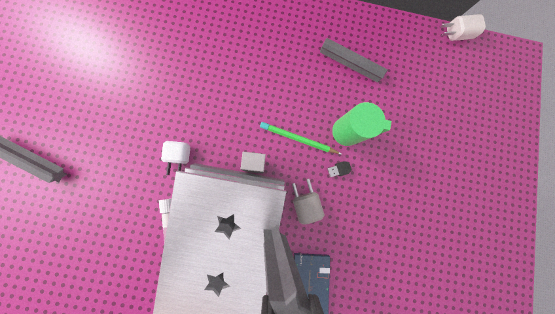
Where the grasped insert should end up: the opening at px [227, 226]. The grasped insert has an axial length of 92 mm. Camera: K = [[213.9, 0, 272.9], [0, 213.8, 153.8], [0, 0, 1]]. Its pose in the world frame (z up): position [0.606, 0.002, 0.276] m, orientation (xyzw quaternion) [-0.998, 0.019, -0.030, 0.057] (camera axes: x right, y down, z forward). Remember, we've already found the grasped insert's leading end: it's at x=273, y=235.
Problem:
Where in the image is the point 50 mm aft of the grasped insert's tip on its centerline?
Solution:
x=279, y=265
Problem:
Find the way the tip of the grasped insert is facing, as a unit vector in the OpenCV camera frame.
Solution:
[-0.08, 0.01, 1.00]
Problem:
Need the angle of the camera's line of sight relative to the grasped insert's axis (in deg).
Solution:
21°
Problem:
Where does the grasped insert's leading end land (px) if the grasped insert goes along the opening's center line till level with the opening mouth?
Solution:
x=273, y=234
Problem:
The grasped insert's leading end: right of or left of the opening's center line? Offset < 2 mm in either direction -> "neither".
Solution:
Right
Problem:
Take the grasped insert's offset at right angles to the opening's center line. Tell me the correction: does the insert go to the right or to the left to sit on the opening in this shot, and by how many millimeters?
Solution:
To the left, 40 millimeters
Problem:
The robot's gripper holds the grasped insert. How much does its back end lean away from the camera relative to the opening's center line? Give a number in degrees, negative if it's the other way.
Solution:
-5
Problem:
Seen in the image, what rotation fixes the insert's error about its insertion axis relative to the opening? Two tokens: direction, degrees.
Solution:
clockwise 11
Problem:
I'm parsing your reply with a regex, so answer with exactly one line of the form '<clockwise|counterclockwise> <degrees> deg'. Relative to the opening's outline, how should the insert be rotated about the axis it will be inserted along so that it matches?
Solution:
clockwise 11 deg
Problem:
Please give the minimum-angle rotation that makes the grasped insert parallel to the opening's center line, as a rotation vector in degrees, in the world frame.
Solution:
[4, -3, 0]
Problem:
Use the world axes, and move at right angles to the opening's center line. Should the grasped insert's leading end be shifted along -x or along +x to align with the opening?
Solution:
-x
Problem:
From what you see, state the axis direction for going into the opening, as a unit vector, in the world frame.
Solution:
[0.04, 0.18, -0.98]
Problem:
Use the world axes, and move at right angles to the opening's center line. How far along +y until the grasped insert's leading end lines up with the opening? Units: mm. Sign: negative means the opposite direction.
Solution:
9
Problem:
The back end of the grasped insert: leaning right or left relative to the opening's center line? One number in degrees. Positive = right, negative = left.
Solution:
2
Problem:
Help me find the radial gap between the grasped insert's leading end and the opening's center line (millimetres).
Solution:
40 mm
